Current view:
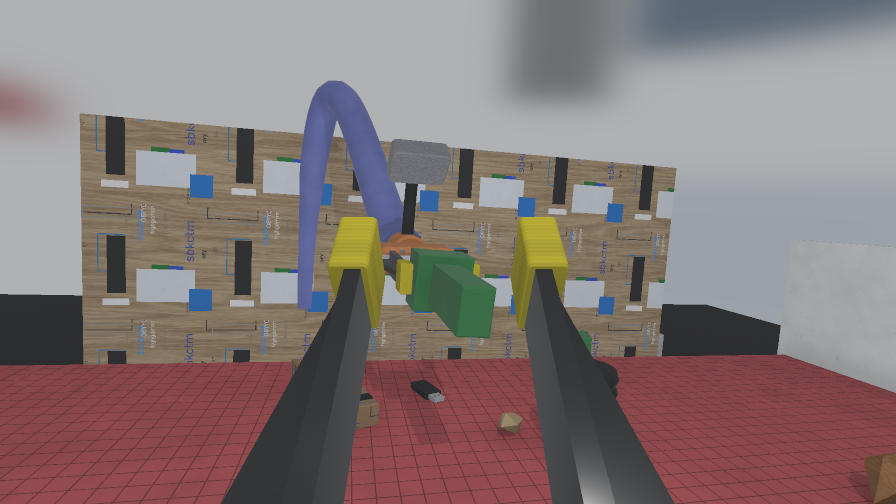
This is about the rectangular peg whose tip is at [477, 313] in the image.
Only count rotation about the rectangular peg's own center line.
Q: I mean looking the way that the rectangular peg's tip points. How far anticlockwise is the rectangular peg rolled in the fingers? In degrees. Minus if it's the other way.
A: +3

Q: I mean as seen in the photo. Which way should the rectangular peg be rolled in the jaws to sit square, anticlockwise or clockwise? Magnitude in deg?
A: anticlockwise, 3 deg
